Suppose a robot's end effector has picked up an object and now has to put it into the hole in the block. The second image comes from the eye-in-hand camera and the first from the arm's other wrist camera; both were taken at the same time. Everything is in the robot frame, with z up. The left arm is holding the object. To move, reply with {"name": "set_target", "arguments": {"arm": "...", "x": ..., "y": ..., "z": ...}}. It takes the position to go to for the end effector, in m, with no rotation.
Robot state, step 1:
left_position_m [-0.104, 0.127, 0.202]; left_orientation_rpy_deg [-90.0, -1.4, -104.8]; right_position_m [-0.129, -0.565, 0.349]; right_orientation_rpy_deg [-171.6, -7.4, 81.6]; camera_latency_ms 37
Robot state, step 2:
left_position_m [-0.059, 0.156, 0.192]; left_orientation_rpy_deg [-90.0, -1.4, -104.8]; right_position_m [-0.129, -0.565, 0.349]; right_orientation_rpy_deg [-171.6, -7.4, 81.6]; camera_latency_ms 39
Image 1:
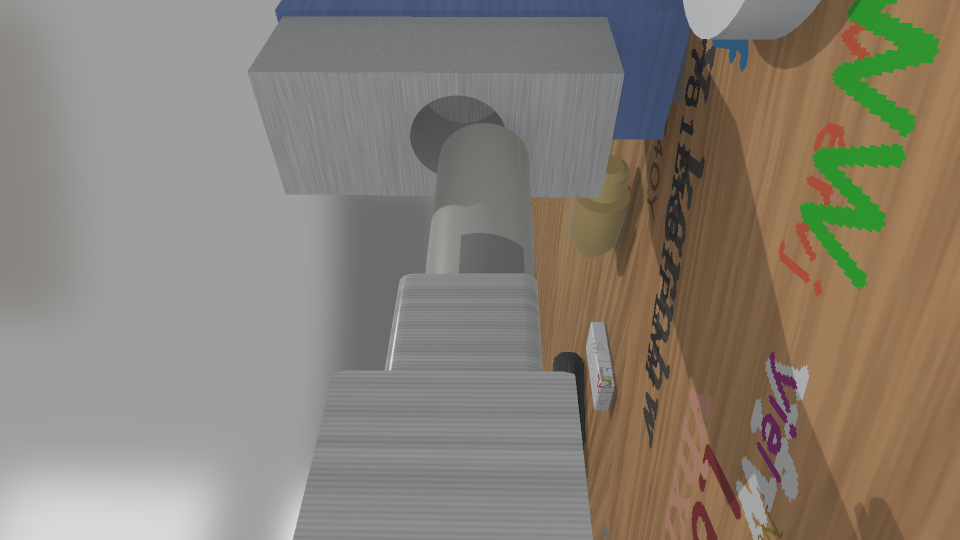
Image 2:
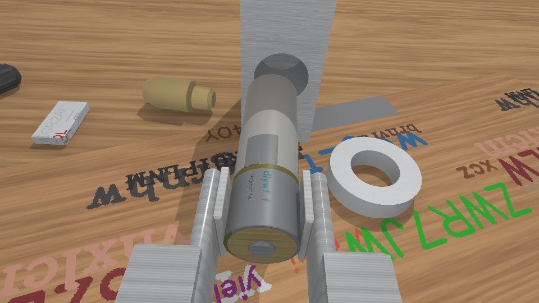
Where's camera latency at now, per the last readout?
39 ms
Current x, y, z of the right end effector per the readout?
[-0.129, -0.565, 0.349]
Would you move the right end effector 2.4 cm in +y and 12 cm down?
{"name": "set_target", "arguments": {"arm": "right", "x": -0.129, "y": -0.541, "z": 0.229}}
